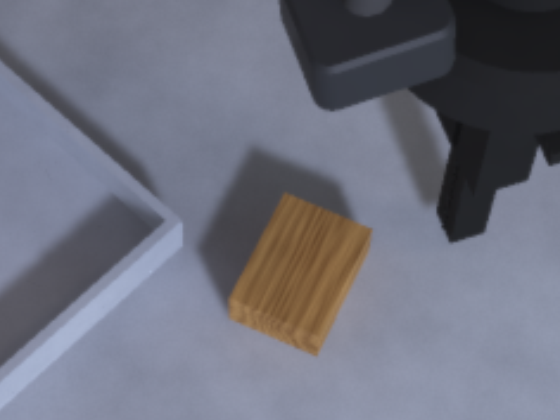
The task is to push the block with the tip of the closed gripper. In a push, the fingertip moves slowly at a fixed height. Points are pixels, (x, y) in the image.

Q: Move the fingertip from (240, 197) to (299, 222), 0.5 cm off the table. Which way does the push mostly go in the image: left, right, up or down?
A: right

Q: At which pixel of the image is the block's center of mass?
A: (300, 274)

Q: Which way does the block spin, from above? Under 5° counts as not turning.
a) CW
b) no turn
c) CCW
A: a
